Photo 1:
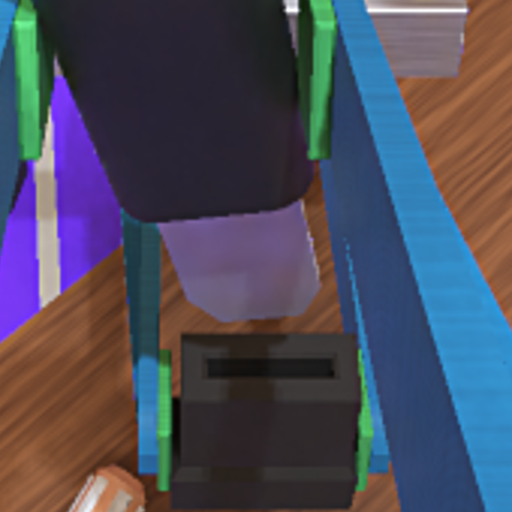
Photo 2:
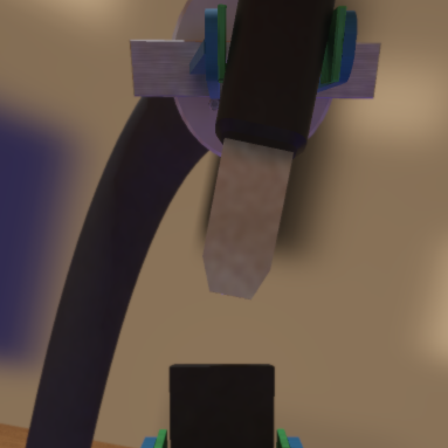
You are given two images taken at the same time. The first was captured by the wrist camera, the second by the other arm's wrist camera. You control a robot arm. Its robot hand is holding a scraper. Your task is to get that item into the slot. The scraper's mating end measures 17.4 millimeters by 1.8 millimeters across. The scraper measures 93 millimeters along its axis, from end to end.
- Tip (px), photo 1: (262, 315)
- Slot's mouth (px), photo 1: (270, 365)
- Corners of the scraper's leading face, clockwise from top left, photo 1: (222, 315), (301, 308), (302, 315), (222, 322)
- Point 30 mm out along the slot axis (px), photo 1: (282, 258)
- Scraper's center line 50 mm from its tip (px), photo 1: (195, 103)
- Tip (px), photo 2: (230, 295)
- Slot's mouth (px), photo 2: (222, 364)
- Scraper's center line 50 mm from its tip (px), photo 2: (269, 92)
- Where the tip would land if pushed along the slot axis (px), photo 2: (230, 364)
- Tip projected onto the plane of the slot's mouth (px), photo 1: (256, 374)
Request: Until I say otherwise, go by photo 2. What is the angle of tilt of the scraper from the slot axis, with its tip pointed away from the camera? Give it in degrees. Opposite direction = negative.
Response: -2
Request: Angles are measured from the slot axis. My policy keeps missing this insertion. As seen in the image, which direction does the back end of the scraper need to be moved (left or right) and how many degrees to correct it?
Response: Left, 11 degrees
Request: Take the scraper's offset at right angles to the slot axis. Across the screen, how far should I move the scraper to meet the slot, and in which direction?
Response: 2.1 mm to the left
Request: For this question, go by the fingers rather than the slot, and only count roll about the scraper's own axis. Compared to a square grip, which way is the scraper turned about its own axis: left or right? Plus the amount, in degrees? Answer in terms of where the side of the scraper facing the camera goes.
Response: 0°
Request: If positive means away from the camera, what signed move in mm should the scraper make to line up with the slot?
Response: -1.3 mm
